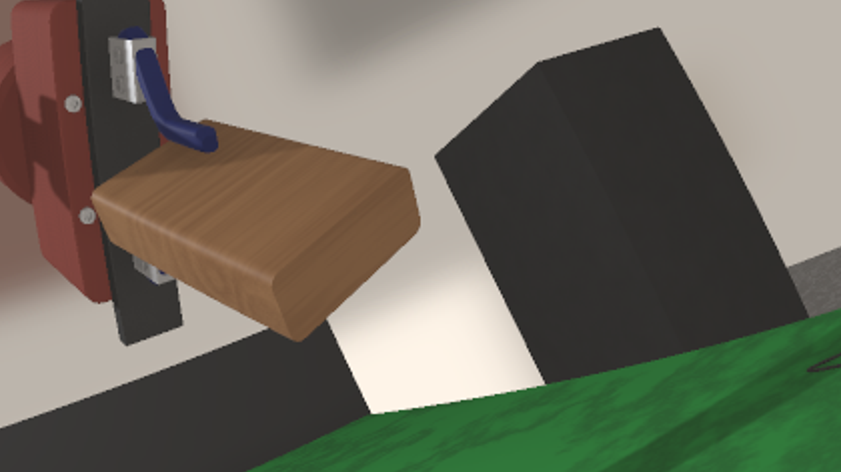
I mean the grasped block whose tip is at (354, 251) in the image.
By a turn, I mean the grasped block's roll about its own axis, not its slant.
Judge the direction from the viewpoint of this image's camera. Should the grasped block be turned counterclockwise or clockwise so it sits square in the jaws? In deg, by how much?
18 degrees clockwise
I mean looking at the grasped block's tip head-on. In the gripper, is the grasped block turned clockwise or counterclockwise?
Counterclockwise
